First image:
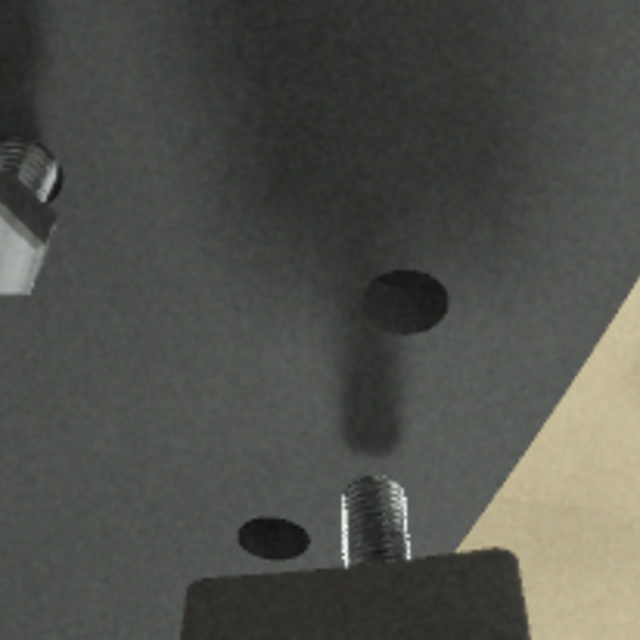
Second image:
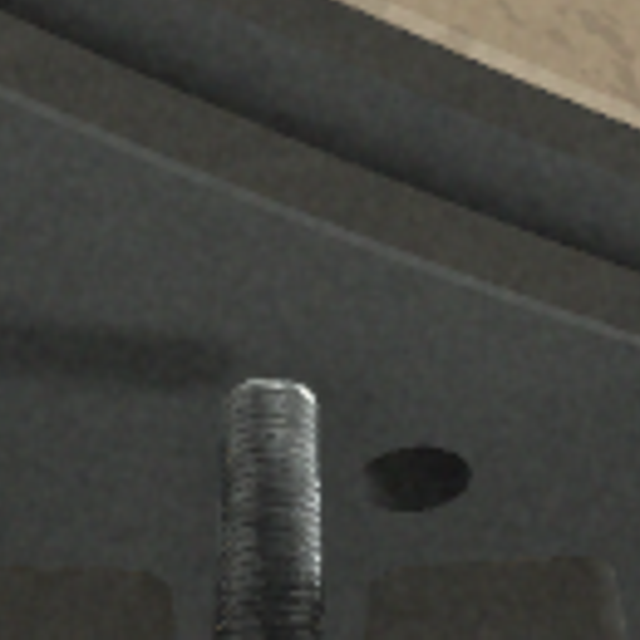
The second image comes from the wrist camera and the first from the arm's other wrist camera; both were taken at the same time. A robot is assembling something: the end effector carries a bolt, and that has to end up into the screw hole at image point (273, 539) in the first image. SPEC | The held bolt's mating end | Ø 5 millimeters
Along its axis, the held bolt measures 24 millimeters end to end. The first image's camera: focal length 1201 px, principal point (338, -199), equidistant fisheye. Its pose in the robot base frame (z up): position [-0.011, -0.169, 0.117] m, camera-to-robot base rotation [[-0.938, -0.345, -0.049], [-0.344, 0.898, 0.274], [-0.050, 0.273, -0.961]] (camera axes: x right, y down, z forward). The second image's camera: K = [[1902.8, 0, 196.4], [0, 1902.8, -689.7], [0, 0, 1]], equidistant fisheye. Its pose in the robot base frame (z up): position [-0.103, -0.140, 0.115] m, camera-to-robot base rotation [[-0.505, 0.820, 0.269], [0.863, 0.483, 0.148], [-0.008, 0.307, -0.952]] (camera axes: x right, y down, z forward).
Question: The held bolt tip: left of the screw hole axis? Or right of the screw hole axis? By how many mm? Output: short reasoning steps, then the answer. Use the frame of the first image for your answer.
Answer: Leading end at (373, 493), screw hole at (273, 539)
Gap along the axis ≈ 2.5 mm
Pushed straight in, it lands at (374, 471)
Its miss has a component of 94.6 px right
Scale that way ≈ 11.88 px/mm
Offset = 94.6 / 11.88 = 8.0 mm
So: right, 8.0 mm
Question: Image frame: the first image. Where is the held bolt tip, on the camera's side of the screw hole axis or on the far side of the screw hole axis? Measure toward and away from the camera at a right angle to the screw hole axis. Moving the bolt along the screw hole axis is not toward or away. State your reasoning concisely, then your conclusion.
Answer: The first image: leading end at (373, 493), screw hole at (273, 539)
The second image: leading end at (269, 406), screw hole at (414, 480)
Let g be the gap along the axis, d the offset away from the first image's camera, and s the offset to the right in the first image
s ≈ 8.0 mm
In the first image it looks -4.7 mm out along the axis: 0.78 g + 0.62 d - 0.03 s = -4.7
In the second image it looks -6.9 mm across the axis (right is positive): 0.93 d + 0.36 s = -6.9
Solving: g = 2.6 mm, d = -10.5 mm
So: camera's side
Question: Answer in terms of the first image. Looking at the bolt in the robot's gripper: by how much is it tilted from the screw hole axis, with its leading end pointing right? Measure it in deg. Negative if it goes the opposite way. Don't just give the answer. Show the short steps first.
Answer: Leading end at (373, 493)
10 mm back along its center line: (378, 585)
If it were straight, that would be at (369, 588)
The difference has a component of 8.6 px right
At about 13.54 px/mm, that's 8.6 / 13.54 = 0.6 mm
Its rear end leans asin(0.6 / 10) = 3° that way, so its leading end points left
So: -3
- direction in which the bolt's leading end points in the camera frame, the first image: [-0.02, -0.24, 0.97]
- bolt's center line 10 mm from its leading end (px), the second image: (268, 553)
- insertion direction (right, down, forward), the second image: [0.01, -0.31, 0.95]
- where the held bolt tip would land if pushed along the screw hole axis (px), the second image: (268, 370)
